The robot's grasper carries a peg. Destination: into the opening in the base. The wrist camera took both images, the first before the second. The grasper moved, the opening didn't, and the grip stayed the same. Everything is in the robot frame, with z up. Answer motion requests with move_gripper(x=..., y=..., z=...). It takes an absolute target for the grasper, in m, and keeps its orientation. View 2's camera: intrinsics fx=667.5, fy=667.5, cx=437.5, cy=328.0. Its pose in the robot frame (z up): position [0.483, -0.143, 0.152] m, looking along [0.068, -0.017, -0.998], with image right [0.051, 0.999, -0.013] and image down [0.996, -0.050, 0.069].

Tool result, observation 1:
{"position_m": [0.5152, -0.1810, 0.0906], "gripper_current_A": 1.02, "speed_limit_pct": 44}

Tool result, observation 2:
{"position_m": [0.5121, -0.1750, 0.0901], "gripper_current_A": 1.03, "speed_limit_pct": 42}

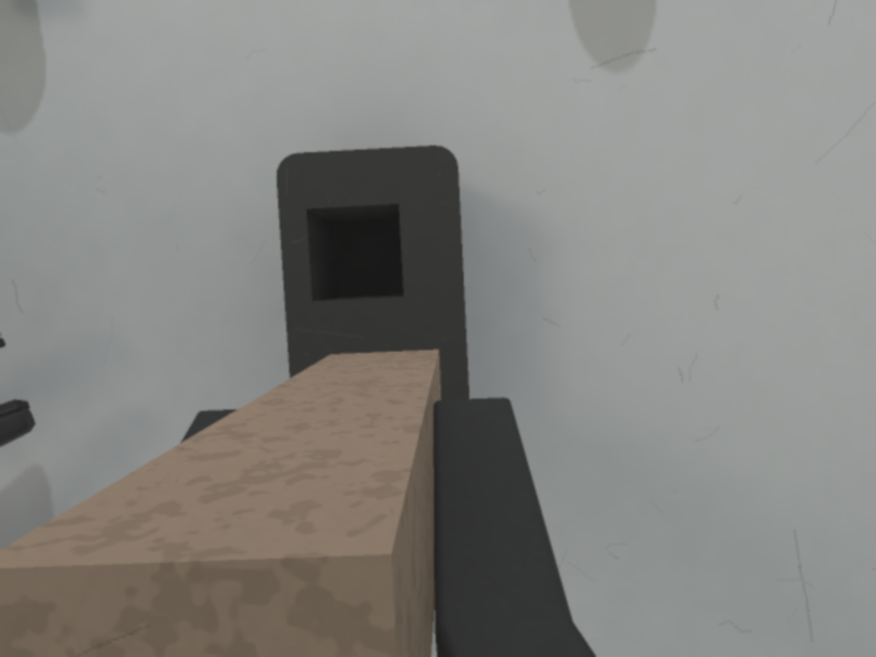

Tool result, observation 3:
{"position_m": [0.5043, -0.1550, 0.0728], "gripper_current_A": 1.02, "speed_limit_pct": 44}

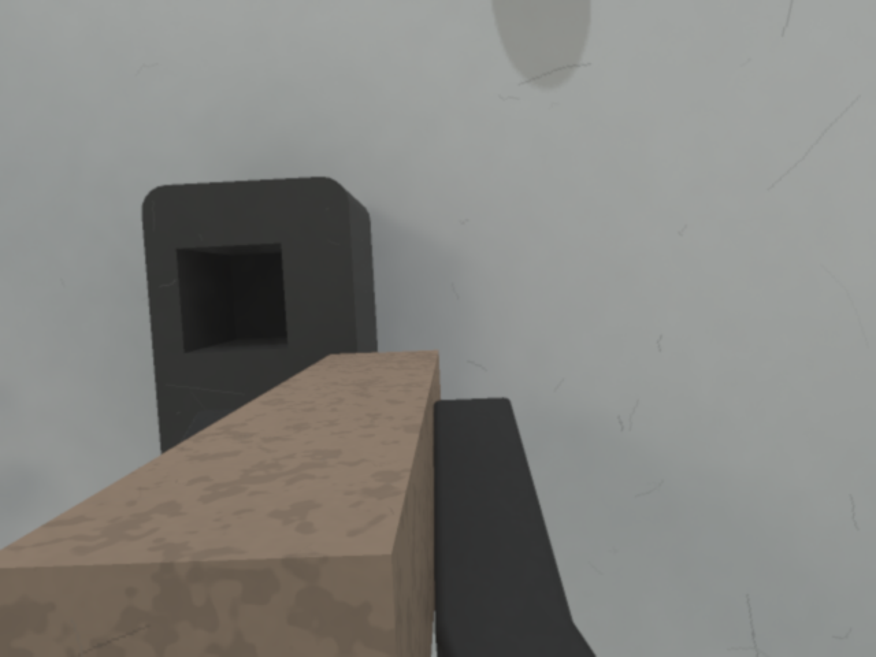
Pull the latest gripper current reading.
1.02 A
